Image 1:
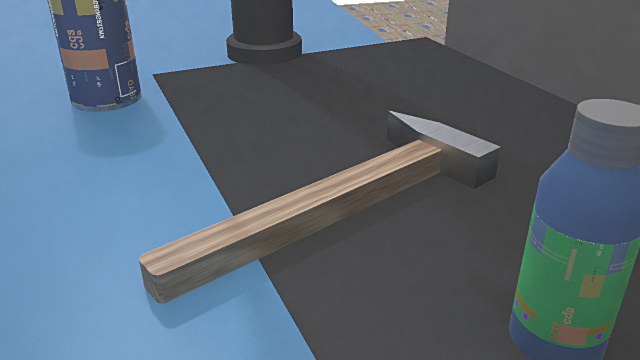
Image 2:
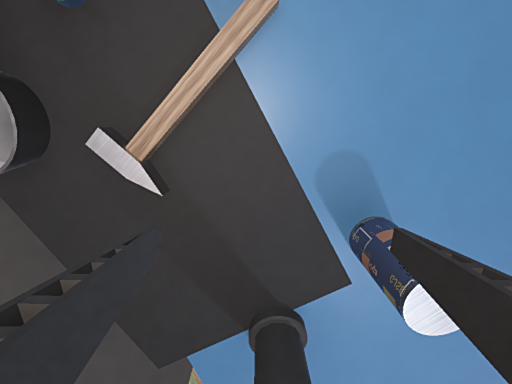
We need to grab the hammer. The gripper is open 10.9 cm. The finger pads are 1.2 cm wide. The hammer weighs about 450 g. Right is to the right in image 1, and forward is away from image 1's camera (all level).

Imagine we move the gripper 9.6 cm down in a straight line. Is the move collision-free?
Yes.
